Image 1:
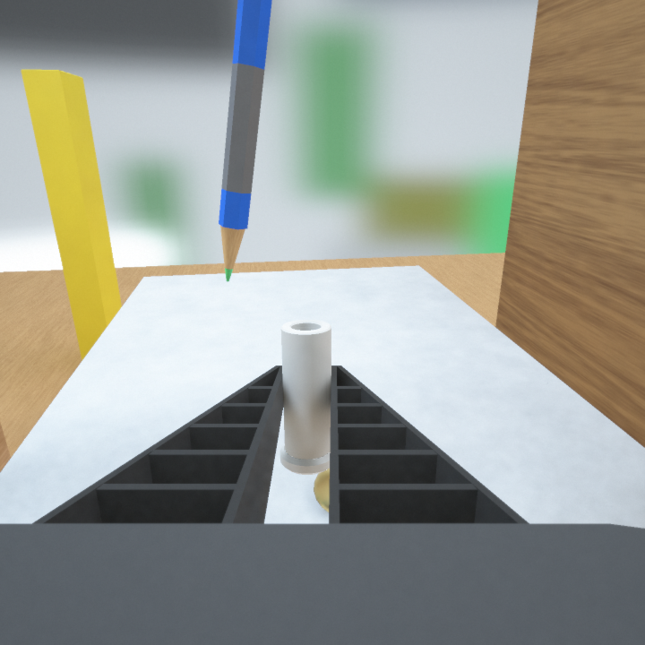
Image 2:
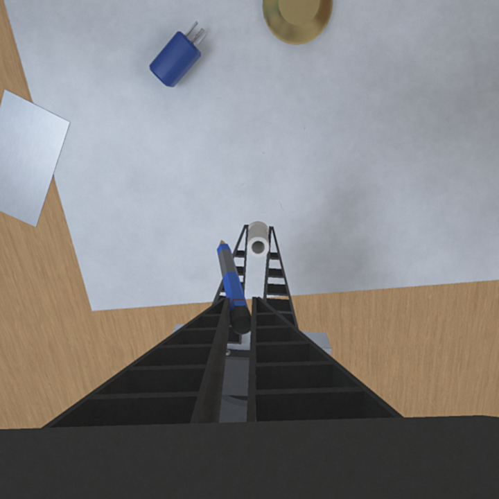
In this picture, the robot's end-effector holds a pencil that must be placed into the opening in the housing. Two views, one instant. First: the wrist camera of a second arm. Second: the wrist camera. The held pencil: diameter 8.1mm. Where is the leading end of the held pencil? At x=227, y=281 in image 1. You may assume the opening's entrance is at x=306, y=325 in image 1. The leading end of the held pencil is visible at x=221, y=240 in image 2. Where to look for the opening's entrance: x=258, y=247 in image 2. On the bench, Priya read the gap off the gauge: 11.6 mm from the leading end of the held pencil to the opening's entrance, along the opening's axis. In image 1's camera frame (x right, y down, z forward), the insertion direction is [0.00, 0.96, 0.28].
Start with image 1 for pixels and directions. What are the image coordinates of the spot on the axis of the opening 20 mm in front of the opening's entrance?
x=305, y=255

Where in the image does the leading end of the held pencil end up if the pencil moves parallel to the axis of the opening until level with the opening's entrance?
x=230, y=320

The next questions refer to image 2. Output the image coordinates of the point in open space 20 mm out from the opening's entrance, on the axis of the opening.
x=258, y=256

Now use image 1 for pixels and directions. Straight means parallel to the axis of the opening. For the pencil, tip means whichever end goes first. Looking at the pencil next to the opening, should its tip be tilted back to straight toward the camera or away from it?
Its tip should be tilted back toward the camera.

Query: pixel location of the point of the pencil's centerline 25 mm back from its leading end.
x=236, y=193

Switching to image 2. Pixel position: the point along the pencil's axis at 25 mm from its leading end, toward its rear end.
x=225, y=255

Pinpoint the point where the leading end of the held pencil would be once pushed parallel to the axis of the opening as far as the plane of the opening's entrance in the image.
x=223, y=235

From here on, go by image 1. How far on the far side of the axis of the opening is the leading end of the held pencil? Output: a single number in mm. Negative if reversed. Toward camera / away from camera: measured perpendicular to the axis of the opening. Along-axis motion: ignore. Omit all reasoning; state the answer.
9.4

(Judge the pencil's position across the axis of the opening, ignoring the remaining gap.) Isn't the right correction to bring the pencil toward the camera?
Yes

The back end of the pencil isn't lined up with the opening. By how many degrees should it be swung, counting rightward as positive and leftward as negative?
-9°

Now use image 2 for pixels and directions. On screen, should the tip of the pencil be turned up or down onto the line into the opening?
down

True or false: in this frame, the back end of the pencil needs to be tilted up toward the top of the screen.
True
